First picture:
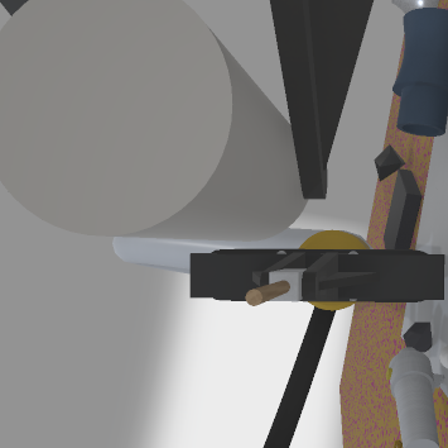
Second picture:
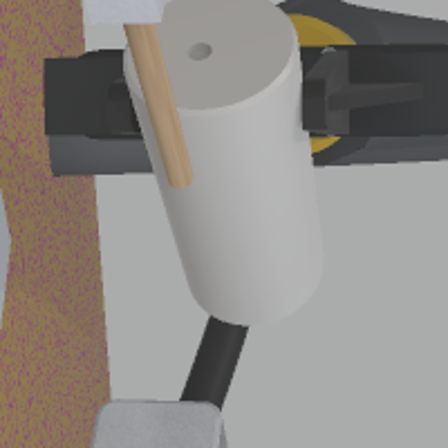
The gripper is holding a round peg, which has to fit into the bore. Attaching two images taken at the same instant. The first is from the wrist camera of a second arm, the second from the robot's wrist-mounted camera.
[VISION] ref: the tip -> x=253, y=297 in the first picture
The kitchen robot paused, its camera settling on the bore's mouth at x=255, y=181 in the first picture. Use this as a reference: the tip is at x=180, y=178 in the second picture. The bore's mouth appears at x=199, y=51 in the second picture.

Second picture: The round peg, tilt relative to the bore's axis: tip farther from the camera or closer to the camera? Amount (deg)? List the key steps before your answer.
Tip at x=180, y=178
30 mm back along its center line: x=146, y=53
If it were straight, that would be at x=146, y=53
The difference has a component of 0.0 px farther from the camera
At about 4.76 px/mm, that's 0.0 / 4.76 = 0.0 mm
Its back end leans asin(0.0 / 30) = 0° that way
Answer: 0°
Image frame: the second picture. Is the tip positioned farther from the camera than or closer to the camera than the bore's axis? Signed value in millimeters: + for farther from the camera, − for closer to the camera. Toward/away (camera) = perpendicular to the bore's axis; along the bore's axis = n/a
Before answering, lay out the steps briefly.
The second picture: tip at x=180, y=178, bore at x=199, y=51
The first picture: tip at x=253, y=297, bore at x=255, y=181
Let g be the gap along the axis, d the offset away from the second picture's camera, and s the offset to the right in the second picture
s ≈ -8.4 mm
In the second picture it looks -20.1 mm out along the axis: 0.71 g + 0.7 d + 0.02 s = -20.1
In the first picture it looks 27.0 mm across the axis (down is positive): -0.99 d + 0.14 s = 27.0
Solving: g = 0.0 mm, d = -28.5 mm
Answer: -28.5
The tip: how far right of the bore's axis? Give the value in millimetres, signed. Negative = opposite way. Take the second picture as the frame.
-8.4
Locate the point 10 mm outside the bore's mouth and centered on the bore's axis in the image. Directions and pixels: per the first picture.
x=264, y=185
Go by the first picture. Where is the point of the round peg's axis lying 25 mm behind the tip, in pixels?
x=273, y=290
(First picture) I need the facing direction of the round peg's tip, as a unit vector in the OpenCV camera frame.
[-0.05, 0.01, -1.00]
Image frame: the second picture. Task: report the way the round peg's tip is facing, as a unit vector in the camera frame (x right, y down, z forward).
[0.06, 0.68, 0.73]
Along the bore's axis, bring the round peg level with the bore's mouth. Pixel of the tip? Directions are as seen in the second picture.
x=181, y=178
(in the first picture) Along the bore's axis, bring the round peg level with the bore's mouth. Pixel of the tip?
x=253, y=297
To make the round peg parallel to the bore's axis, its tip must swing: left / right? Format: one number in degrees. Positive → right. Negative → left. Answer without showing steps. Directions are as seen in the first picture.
0
